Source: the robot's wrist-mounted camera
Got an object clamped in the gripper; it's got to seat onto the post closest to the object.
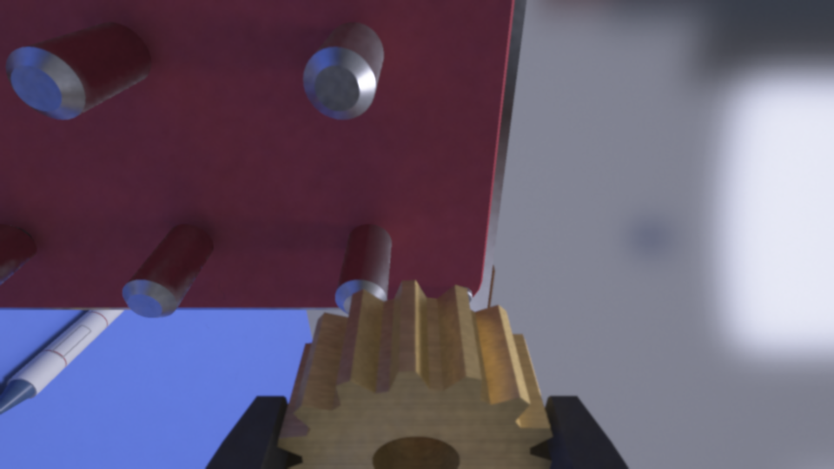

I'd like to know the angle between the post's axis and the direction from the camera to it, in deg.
45°
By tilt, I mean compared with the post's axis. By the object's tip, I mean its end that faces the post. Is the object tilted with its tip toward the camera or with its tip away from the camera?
It's tilted 2° with its tip away from the camera.
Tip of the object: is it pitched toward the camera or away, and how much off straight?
Away, 2°
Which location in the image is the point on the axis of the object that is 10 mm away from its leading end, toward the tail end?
[415, 424]
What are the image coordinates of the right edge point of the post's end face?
[376, 307]
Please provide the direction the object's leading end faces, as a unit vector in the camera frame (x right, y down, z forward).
[-0.01, -0.55, 0.84]
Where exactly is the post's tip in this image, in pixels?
[360, 306]
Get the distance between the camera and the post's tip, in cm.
9.0 cm
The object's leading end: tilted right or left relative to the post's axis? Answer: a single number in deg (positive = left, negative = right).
0
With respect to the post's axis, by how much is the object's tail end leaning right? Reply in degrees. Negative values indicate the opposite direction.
0
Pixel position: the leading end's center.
[415, 366]
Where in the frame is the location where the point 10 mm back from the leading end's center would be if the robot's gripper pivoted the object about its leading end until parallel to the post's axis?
[415, 425]
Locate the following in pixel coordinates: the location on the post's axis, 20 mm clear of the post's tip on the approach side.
[346, 392]
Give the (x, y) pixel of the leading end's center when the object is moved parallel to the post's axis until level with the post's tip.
[415, 286]
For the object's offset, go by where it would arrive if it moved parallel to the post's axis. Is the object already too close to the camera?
Yes
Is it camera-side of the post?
Yes.
